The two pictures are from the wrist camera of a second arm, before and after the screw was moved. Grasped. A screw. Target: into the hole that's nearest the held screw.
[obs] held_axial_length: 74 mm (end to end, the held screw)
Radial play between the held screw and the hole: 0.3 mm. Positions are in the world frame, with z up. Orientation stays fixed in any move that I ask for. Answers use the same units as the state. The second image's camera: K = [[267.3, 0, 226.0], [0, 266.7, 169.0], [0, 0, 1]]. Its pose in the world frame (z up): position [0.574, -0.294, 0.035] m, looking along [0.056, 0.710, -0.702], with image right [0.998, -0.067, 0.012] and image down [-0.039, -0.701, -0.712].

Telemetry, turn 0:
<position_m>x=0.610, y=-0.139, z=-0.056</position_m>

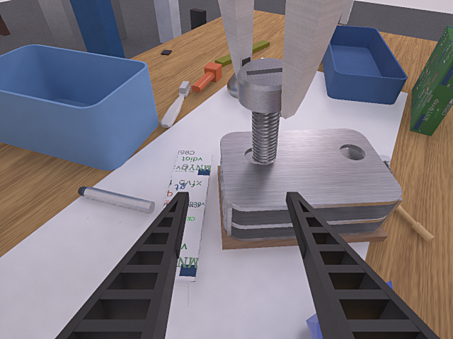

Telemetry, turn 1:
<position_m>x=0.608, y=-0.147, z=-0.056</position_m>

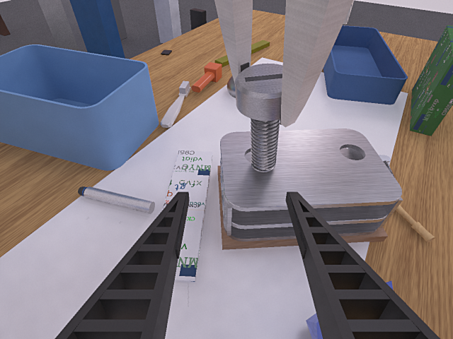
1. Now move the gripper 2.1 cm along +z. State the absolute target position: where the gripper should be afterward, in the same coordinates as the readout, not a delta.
x=0.608, y=-0.147, z=-0.035
